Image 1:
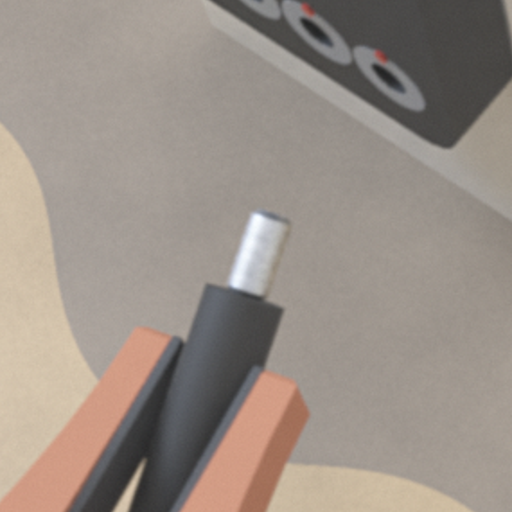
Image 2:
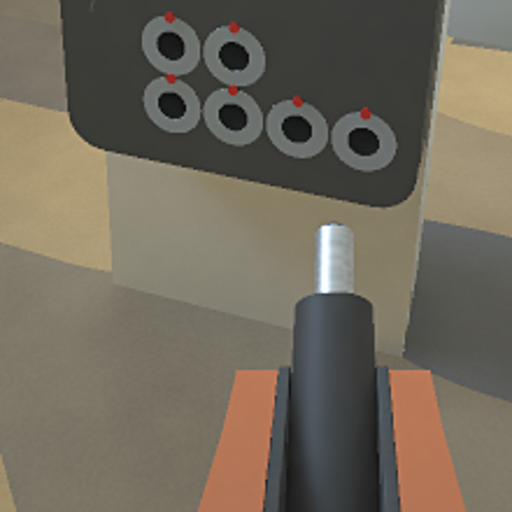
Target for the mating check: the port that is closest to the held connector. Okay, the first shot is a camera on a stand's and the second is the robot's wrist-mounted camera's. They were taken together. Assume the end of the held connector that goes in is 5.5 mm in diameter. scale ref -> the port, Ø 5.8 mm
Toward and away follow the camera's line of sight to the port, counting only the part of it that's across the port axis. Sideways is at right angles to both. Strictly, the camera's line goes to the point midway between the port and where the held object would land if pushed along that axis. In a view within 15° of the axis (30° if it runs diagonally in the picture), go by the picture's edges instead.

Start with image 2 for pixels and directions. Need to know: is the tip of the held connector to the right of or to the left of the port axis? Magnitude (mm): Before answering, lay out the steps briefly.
Tip at [334, 229], port at [363, 141]
Gap along the axis ≈ 23.5 mm
Pushed straight in, it lands at [366, 141]
Its miss has a component of 2.7 px to the right
Scale that way ≈ 5.67 px/mm
Offset = 2.7 / 5.67 = 0.5 mm
Final answer: right, 0.5 mm
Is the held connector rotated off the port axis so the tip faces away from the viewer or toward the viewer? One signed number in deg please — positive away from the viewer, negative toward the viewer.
-20
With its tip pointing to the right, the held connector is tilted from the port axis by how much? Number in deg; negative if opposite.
-19
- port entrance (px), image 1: [388, 78]
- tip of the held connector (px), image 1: [273, 213]
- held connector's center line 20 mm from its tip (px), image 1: [222, 364]
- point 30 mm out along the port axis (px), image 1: [237, 249]
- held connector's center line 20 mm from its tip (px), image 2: [333, 386]
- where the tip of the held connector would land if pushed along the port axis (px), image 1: [391, 79]
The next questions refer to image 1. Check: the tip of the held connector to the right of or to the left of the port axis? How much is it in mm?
right, 0.4 mm
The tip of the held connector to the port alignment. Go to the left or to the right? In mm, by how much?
left, 0.4 mm
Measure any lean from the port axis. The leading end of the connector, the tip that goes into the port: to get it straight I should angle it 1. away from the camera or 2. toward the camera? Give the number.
1
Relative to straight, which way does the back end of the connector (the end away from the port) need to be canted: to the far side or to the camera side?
Camera side
